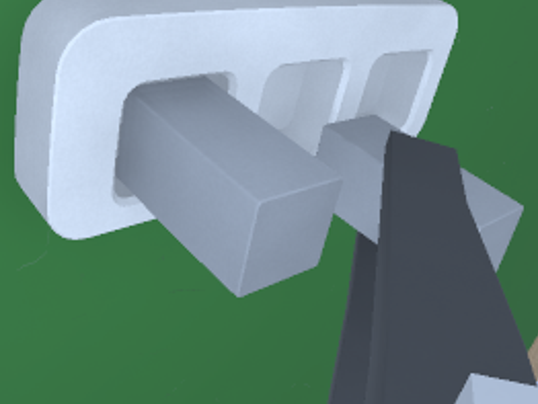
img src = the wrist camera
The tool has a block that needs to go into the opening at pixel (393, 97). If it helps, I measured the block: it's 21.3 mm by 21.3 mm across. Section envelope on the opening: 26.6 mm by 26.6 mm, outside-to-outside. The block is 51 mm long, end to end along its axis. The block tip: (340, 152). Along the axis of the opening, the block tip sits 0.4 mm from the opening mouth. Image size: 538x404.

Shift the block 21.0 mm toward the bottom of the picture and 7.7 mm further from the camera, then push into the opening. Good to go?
Not yet. That move goes the wrong way. Move the block 21.0 mm toward the top of the picture and 7.7 mm further from the camera. Then guide it straight in.
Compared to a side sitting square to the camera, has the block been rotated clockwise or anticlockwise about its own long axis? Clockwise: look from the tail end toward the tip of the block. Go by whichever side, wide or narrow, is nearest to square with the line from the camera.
anticlockwise
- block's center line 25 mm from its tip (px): (408, 198)
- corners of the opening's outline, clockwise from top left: (376, 58), (434, 52), (407, 130), (349, 145)
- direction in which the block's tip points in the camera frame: [-0.75, -0.48, 0.46]
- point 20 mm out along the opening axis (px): (447, 130)
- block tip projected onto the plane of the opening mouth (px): (340, 152)
